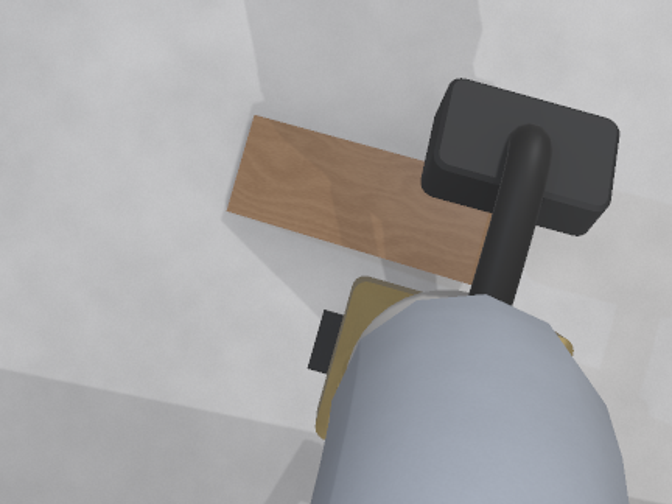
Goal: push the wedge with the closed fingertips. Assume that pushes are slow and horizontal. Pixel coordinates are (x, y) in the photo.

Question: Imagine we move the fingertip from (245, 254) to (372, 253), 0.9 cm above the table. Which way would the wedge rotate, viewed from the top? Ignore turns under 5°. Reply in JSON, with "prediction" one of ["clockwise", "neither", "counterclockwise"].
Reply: {"prediction": "neither"}
